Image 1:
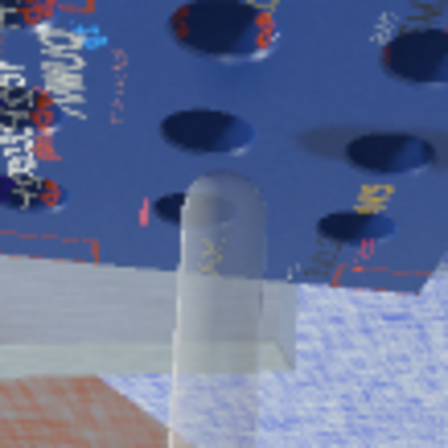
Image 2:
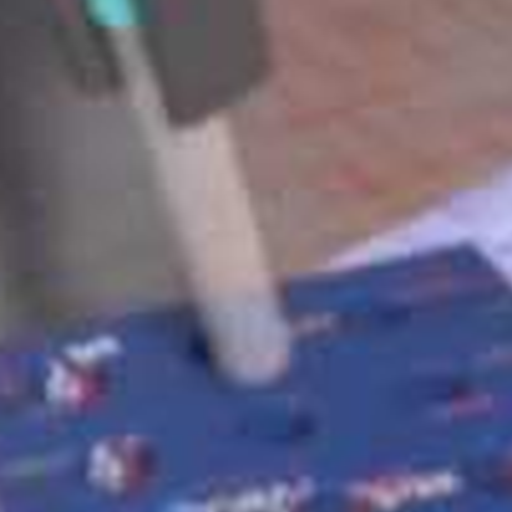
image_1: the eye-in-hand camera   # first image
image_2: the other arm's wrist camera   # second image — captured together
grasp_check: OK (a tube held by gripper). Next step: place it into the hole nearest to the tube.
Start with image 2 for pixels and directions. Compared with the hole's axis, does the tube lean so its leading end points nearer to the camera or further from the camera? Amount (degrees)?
4.5° further
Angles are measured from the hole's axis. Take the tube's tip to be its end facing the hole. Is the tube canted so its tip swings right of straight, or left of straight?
Right
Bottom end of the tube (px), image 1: [226, 179]
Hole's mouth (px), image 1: [208, 134]
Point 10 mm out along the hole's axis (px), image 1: [205, 223]
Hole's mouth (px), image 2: [274, 422]
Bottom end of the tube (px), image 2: [260, 377]
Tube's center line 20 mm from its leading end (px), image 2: [214, 230]
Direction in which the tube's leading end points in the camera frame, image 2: [0.19, 0.69, 0.70]
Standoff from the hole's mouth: 5 mm
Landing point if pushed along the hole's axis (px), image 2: [264, 415]
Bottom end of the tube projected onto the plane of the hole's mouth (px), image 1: [228, 133]
